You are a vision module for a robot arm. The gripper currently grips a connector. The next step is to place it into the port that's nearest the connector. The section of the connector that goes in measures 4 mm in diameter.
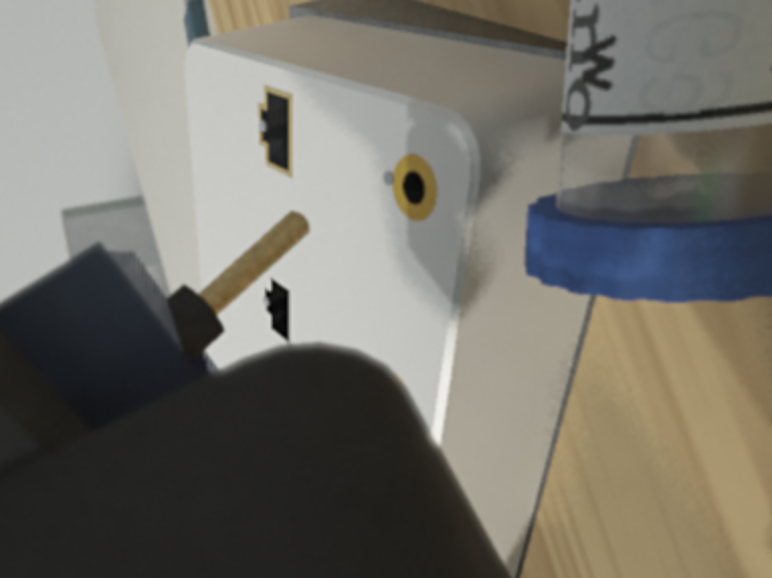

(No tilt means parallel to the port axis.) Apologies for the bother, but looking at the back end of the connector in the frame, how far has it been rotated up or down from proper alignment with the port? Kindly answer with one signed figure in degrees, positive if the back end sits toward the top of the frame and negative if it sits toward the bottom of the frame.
-25°

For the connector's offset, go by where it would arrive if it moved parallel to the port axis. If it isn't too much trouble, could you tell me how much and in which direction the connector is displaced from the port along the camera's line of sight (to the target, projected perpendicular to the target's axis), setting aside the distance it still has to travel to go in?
1 mm away from the camera

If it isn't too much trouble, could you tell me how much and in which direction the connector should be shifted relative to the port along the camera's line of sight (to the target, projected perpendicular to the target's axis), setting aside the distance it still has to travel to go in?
1 mm toward the camera

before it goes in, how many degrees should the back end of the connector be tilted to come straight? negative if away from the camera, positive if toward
+6°

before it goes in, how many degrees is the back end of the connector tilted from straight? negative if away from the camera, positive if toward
-6°
